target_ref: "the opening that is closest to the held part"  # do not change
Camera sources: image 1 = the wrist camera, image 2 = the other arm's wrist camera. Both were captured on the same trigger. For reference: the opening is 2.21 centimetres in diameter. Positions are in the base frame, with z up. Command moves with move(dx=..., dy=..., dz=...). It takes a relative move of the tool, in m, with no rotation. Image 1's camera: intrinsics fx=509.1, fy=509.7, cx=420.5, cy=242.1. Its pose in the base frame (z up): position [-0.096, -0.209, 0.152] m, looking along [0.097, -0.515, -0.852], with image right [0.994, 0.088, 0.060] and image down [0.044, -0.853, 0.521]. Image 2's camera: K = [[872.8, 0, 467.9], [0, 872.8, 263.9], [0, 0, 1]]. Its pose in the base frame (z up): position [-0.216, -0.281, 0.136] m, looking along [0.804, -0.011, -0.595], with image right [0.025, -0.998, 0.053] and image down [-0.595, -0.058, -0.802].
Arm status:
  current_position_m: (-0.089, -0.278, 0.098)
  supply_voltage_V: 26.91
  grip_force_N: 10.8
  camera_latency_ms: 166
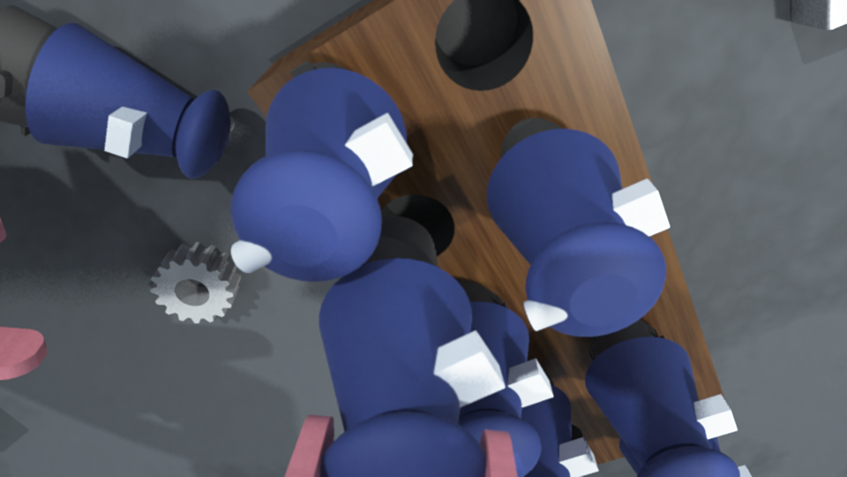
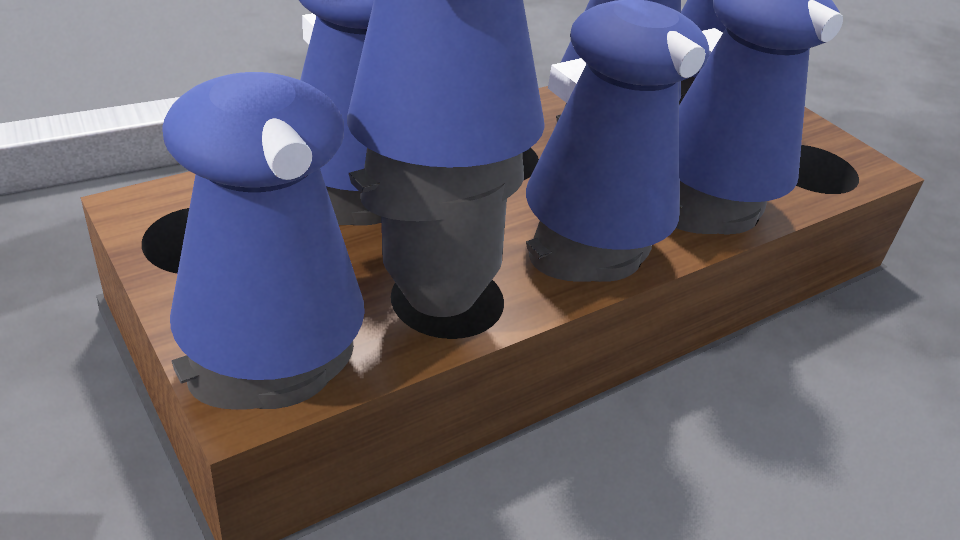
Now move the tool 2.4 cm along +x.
move(dx=0.024, dy=0.000, dz=0.000)
